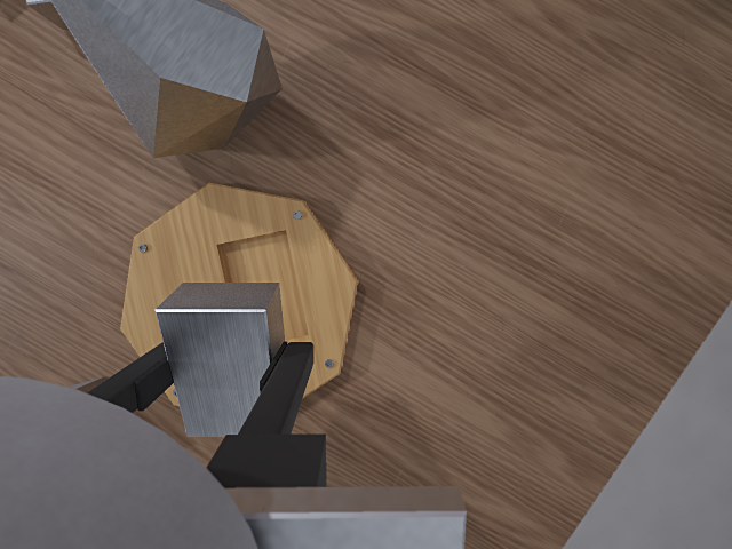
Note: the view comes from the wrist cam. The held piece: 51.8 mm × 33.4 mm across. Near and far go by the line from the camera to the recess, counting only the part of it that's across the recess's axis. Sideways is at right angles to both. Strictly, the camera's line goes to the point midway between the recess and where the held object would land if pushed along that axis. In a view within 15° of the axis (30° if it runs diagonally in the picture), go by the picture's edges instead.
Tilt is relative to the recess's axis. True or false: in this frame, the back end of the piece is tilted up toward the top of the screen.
False
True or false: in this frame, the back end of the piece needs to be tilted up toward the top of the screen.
True
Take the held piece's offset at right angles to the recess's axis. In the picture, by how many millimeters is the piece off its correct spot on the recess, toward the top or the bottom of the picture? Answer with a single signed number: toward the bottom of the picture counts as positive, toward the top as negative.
+17.9 mm
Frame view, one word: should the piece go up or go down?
up
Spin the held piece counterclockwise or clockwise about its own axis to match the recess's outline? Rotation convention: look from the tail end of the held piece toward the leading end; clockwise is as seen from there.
counterclockwise
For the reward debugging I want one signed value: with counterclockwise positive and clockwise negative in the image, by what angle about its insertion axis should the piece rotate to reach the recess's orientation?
12°
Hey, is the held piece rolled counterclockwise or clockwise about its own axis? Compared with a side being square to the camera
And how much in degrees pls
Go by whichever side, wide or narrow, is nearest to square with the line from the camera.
counterclockwise, 29°
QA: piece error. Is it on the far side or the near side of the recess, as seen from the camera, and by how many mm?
Near side, 1.8 mm
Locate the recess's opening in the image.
[262, 290]
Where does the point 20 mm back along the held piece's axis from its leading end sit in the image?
[223, 377]
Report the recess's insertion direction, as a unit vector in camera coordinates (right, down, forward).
[0.04, -0.06, 1.00]
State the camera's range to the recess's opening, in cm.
20.3 cm
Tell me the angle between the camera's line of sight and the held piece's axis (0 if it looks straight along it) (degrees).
38°
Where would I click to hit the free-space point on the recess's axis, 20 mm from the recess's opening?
[248, 294]
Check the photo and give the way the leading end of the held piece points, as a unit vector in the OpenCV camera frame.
[-0.02, -0.41, 0.91]
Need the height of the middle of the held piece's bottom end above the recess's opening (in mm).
51.1 mm
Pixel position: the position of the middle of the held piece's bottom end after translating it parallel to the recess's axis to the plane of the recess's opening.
[280, 320]
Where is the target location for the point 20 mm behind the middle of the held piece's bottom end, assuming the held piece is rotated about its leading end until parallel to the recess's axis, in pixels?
[217, 357]
